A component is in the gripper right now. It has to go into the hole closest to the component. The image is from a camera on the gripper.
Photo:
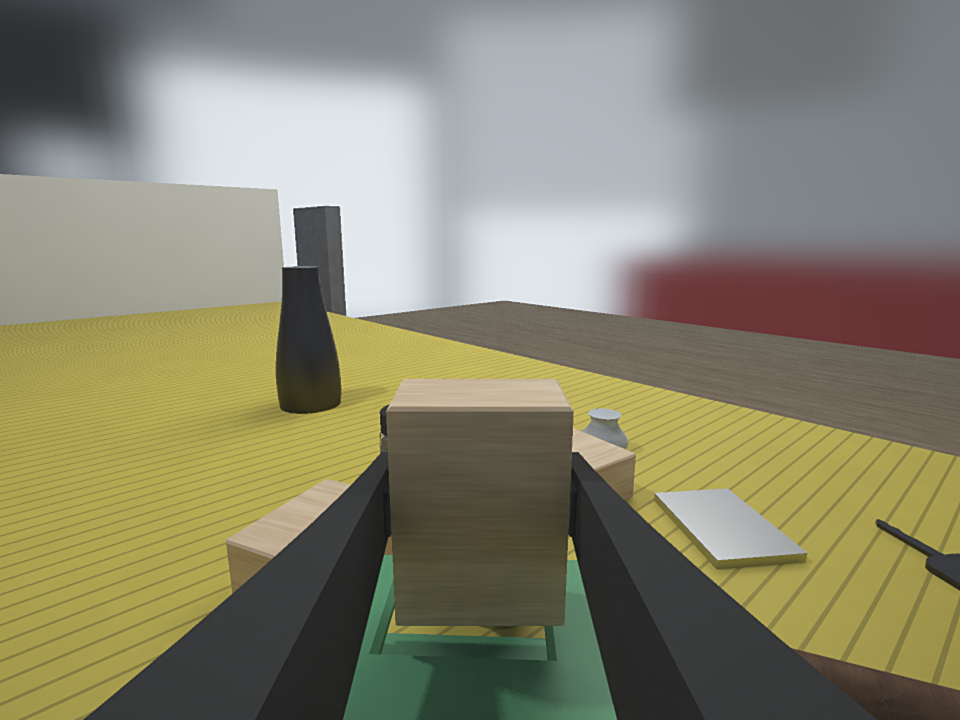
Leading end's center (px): (480,595)
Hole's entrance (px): (466,615)
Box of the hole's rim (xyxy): [378, 582, 548, 654]
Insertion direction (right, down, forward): [0.00, 0.97, 0.23]
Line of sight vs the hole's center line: 51 degrees
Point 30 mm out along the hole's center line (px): (465,524)
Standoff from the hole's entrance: 7.7 mm
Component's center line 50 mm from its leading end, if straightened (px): (480,434)
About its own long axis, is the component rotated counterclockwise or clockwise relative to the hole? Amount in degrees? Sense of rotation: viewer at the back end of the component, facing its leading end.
Counterclockwise, 3 degrees
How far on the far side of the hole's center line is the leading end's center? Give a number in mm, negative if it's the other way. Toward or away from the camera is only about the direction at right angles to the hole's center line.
-1.2
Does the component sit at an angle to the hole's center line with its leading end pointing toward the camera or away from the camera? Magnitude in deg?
0 degrees
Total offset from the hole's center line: 4.2 mm
